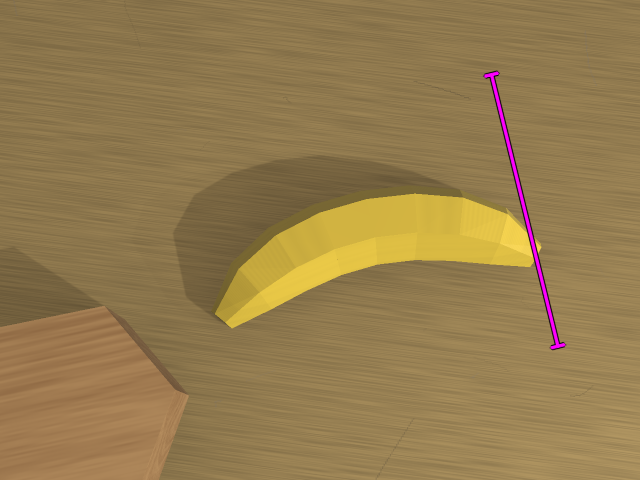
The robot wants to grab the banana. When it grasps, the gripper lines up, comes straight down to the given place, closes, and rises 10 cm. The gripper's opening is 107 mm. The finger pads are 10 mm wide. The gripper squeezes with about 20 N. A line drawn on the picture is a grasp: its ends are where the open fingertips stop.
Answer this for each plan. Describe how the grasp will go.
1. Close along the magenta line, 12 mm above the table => It slips out as the fingers close.
